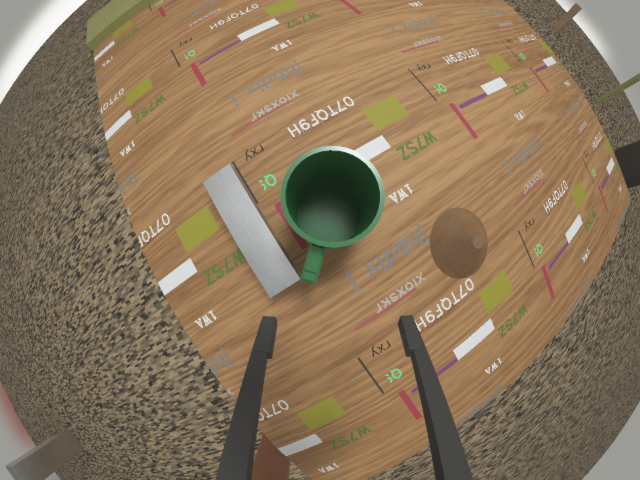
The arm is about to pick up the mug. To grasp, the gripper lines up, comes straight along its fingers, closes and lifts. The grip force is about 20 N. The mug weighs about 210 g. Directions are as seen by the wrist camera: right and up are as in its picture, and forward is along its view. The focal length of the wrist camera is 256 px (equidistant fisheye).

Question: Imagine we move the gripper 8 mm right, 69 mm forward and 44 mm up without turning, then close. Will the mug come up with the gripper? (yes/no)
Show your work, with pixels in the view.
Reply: Open fingertips: (300, 239) and (383, 240)
Their height above the table: 64 mm
Way in: clear.
The fingers overlap it by 22 mm from their tips.
Width at the pads: 29 mm
Once gripped, the pads press on it head-on.
Weight: about 210 g
Center of mass: (328, 214)
The pads can hold that.
Answer: yes

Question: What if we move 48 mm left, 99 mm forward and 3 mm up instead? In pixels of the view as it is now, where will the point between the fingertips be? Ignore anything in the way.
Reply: (279, 284)

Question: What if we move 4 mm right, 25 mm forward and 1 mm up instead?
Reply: (342, 307)

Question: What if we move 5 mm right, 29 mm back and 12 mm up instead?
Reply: (357, 316)

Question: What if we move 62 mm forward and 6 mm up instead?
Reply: (333, 289)
